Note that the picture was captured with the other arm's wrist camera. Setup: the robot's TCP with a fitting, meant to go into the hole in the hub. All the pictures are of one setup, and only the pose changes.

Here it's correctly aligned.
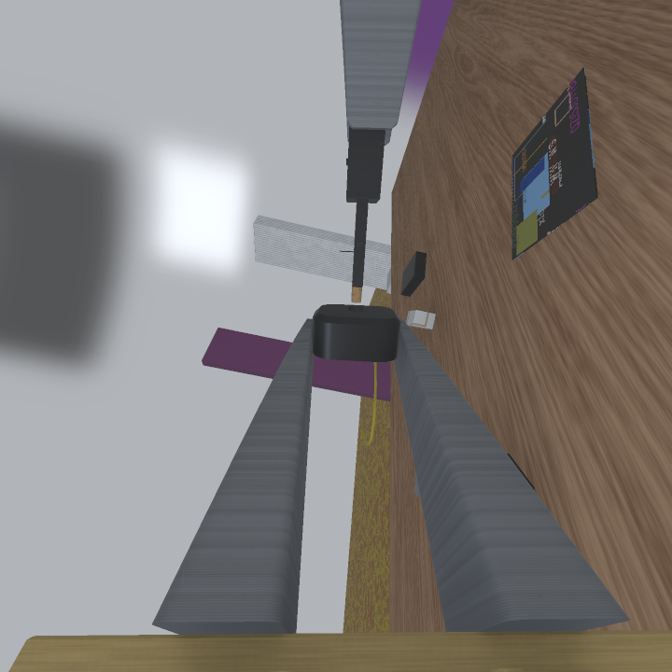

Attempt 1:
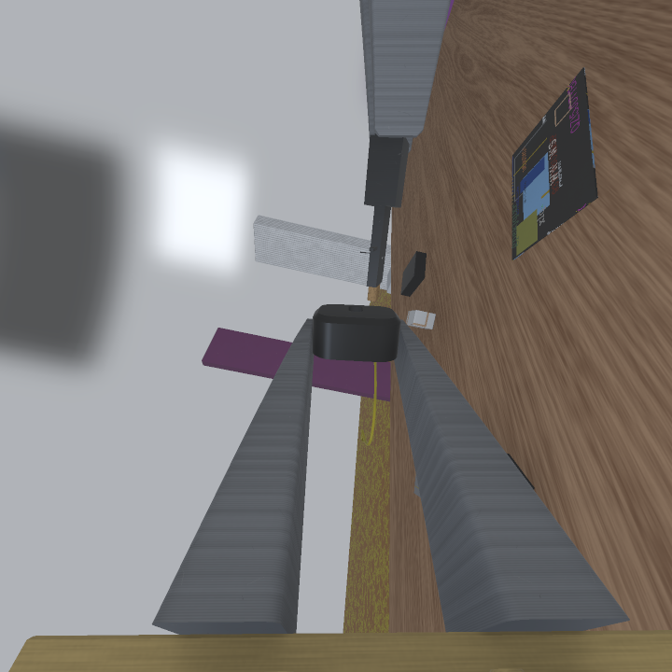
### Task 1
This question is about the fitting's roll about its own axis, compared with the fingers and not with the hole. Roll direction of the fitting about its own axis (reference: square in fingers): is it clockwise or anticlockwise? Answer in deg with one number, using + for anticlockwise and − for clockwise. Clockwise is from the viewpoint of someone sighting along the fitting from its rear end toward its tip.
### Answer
-17
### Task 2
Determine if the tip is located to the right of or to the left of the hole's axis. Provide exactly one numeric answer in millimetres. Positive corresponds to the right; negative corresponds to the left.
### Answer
6.8
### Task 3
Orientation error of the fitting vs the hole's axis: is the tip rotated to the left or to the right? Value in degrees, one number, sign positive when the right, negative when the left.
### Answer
-2
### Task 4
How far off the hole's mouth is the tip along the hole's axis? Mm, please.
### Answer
2.3 mm

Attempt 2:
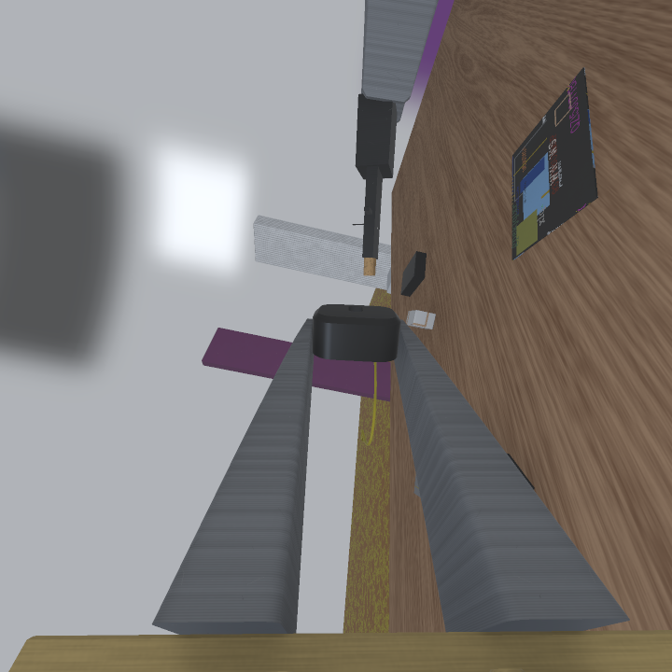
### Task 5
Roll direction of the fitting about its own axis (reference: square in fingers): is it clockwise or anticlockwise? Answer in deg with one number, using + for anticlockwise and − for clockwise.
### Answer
-14
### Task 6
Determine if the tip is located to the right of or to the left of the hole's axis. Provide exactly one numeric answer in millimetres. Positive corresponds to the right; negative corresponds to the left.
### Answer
4.5
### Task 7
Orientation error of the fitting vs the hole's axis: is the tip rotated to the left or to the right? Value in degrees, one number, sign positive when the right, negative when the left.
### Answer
1
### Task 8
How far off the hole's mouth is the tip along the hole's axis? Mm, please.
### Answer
13.2 mm

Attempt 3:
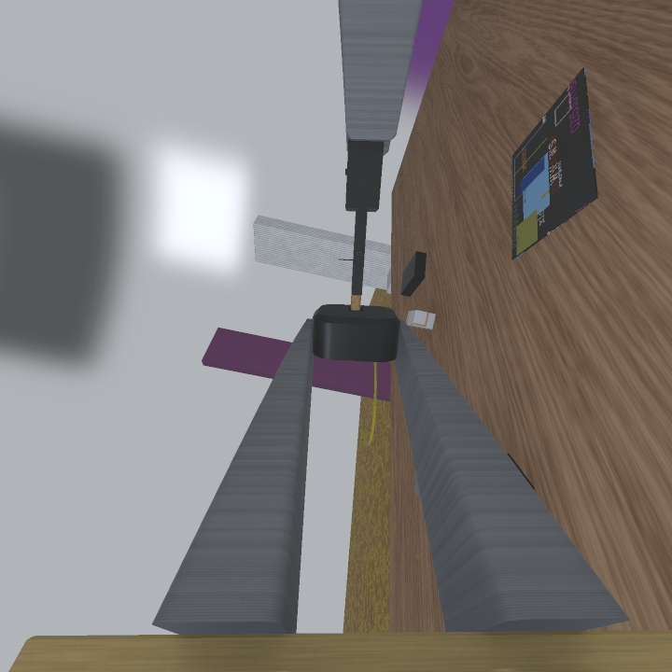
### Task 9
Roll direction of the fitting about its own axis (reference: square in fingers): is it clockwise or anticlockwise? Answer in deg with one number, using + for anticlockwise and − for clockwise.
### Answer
0
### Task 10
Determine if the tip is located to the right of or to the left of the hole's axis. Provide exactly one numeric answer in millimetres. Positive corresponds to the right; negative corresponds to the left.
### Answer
-0.1
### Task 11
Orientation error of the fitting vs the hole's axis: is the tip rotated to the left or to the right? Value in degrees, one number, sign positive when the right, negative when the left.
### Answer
0
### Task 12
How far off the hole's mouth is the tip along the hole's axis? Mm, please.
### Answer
0.2 mm
